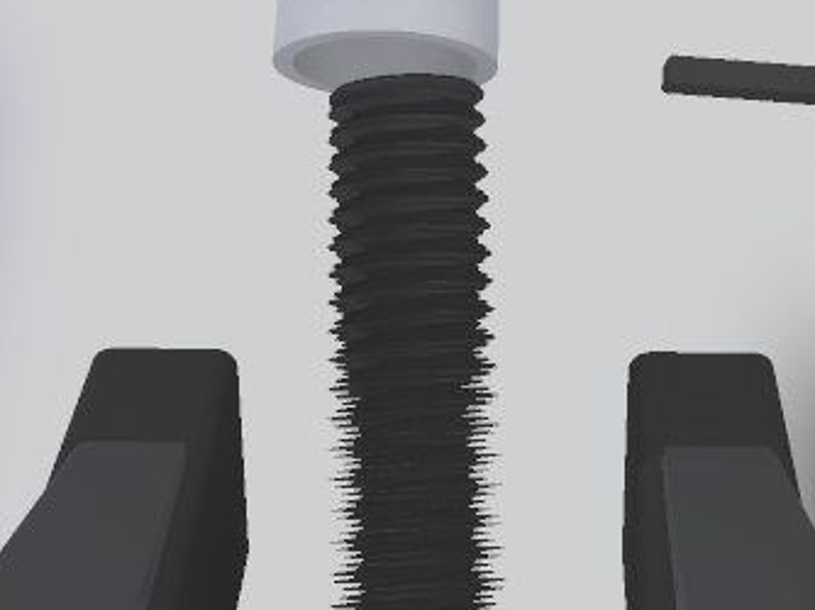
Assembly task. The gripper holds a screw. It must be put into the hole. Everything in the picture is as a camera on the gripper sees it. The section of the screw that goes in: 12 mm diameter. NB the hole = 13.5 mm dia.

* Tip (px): (406, 91)
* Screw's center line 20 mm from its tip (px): (413, 376)
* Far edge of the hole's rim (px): (384, 93)

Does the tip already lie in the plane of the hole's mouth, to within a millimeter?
Yes
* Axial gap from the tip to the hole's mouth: 0.6 mm
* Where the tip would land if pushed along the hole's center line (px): (406, 83)

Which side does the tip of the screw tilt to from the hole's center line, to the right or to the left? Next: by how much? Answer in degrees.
Left, 3.8°

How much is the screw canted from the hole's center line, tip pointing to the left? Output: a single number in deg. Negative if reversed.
3.8

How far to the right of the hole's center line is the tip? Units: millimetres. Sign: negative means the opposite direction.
1.6

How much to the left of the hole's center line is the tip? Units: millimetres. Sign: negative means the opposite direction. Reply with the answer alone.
-1.6

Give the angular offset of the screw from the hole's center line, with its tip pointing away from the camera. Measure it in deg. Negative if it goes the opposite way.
-3.3

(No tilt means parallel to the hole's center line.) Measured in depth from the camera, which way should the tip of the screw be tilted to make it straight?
Away from the camera

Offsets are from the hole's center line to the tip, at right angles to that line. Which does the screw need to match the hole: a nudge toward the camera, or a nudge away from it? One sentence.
It needs a nudge toward the camera.

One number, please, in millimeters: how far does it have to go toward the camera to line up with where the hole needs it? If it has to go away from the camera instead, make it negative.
+4.0 mm
